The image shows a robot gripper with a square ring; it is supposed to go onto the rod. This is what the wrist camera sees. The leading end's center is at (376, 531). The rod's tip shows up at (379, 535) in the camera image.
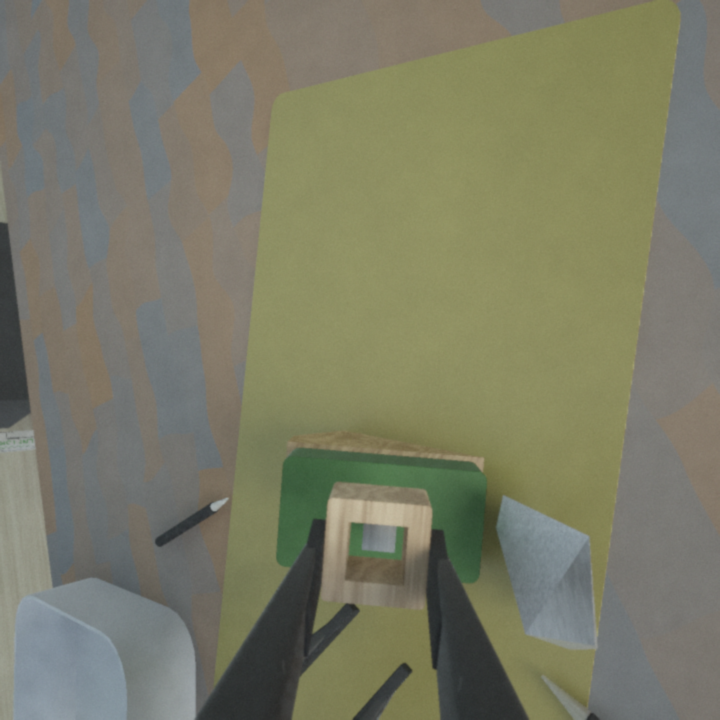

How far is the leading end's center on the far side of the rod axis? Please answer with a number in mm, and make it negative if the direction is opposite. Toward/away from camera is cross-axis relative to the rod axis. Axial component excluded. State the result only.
-9

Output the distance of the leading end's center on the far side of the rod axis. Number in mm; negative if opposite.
-9

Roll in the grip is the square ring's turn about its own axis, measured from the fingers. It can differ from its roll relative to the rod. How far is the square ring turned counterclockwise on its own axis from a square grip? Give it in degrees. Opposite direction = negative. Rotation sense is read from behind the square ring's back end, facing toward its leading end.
0

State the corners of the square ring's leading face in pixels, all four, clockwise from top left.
(334, 481), (427, 489), (419, 581), (327, 573)

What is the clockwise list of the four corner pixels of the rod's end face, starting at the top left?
(364, 517), (396, 520), (394, 552), (361, 549)

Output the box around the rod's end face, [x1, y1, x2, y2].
[361, 517, 396, 552]

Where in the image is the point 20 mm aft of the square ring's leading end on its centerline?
(376, 552)

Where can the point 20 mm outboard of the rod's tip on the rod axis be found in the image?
(379, 553)

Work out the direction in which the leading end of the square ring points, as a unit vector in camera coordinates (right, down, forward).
[0.04, -0.02, 1.00]

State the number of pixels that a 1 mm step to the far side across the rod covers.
2.6

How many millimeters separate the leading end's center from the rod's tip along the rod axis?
24 mm

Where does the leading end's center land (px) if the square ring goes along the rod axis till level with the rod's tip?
(377, 511)

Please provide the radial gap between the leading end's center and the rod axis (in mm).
9 mm

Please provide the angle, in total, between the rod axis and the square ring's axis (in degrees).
0 degrees
